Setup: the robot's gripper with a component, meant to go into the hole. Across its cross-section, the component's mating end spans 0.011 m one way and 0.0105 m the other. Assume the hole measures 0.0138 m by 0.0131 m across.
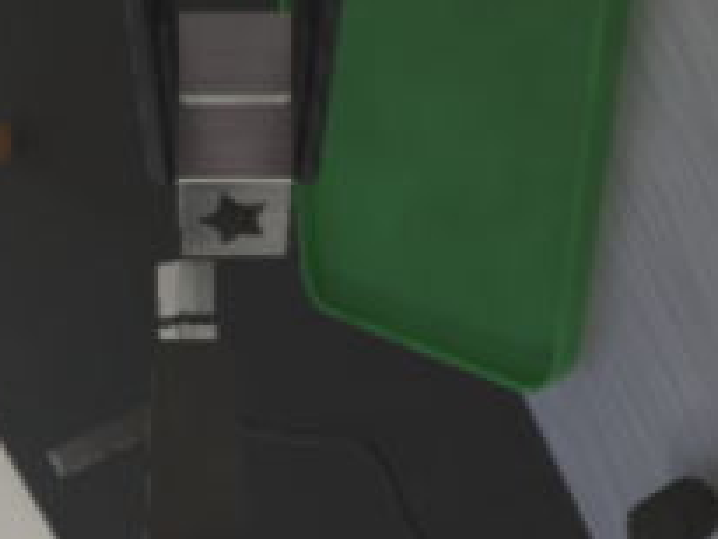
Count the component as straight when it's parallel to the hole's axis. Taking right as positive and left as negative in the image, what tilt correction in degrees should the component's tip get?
2°
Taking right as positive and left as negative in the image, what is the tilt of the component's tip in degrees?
-2°
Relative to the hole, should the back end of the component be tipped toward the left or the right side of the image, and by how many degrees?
Toward the left side, 2 degrees
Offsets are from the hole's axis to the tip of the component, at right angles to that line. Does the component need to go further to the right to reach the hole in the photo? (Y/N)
Y
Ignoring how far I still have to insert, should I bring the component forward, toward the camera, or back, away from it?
I should bring it forward.
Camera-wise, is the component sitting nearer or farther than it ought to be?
farther
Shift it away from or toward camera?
Toward
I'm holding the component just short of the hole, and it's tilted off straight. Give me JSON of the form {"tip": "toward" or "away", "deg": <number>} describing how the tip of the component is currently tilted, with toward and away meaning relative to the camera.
{"tip": "toward", "deg": 24}
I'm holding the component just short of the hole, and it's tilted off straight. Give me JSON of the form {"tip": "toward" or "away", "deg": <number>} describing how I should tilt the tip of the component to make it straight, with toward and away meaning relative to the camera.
{"tip": "away", "deg": 24}
